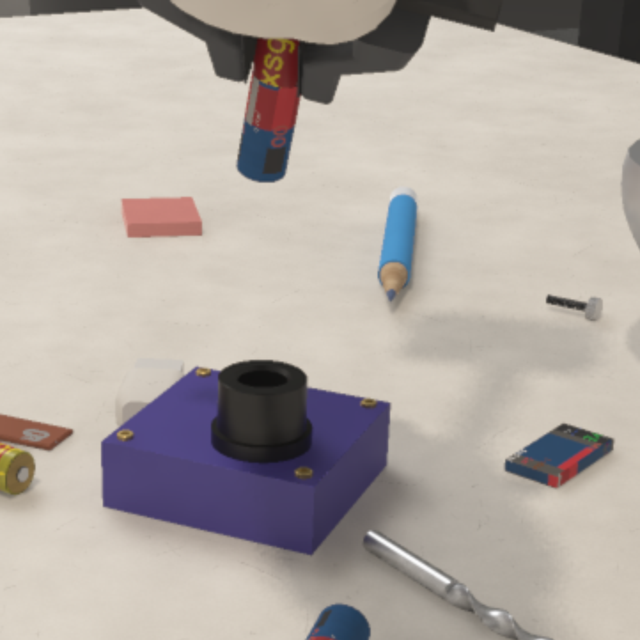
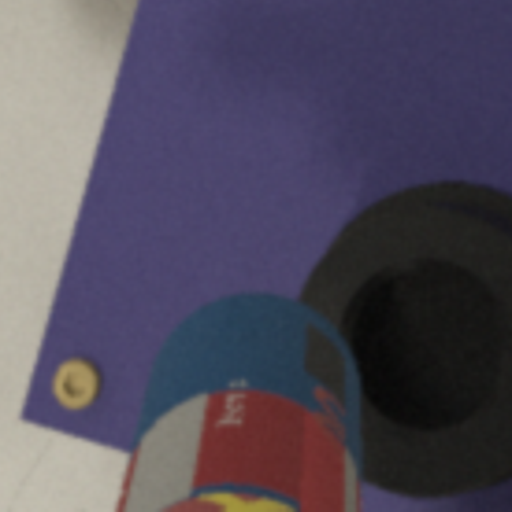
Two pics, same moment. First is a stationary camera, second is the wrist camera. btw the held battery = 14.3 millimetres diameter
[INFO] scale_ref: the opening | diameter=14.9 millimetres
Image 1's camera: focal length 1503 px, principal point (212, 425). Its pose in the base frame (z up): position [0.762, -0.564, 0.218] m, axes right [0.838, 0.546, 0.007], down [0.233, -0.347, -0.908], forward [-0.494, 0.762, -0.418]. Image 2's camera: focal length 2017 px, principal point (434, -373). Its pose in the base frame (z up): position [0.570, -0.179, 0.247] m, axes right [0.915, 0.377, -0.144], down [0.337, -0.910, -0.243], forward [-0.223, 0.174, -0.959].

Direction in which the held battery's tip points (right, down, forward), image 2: [-0.04, -0.02, 1.00]
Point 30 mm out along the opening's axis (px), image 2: (369, 388)
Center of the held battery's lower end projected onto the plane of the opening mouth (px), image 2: (400, 316)
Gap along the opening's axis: 61.9 mm
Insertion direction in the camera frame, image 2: [0.14, 0.24, 0.96]
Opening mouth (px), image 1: (262, 376)
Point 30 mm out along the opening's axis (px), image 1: (264, 280)

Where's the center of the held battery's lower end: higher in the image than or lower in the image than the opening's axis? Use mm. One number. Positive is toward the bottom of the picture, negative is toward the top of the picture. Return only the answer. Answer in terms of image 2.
-3.1

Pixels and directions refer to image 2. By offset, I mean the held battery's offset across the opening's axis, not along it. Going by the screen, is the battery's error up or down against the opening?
The error is up on the screen.

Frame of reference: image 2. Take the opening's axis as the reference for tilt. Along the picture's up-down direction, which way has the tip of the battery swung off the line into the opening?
Upward

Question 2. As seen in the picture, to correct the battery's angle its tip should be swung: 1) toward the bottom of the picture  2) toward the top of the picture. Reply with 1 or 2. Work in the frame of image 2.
1
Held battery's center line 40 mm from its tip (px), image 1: (284, 41)
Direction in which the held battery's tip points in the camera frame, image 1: [-0.13, 0.74, 0.66]
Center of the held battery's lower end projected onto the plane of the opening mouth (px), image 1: (256, 371)
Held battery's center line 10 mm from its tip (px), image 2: (246, 458)
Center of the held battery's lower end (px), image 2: (253, 394)
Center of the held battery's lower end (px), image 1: (260, 169)
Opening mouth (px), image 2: (424, 350)
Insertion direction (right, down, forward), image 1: [-0.01, 0.91, 0.42]

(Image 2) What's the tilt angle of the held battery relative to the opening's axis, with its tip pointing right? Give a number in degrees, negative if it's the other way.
-10.4

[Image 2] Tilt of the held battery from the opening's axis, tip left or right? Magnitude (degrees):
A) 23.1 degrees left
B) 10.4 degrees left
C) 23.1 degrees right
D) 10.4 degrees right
B

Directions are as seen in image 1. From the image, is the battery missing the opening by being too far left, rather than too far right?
Yes

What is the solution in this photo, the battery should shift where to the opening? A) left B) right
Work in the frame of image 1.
B

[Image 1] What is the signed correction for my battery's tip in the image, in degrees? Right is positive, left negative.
8.0°

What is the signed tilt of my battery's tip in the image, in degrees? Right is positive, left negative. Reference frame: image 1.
-8.0°

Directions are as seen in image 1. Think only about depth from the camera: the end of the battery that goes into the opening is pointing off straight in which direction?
Away from the camera

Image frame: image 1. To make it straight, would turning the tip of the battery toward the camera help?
Yes
